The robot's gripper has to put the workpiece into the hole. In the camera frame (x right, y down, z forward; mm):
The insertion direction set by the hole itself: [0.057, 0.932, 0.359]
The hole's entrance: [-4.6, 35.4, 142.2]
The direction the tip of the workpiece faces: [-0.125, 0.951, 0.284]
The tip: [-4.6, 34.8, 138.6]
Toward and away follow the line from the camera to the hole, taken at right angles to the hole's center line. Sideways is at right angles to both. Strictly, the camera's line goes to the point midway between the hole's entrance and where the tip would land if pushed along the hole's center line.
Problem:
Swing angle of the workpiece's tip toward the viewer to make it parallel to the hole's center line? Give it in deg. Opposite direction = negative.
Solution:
-4

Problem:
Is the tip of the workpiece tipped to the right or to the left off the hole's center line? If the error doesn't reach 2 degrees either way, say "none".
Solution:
Left

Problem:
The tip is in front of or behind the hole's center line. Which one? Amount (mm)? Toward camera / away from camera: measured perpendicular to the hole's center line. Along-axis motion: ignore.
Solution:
3.1 mm in front
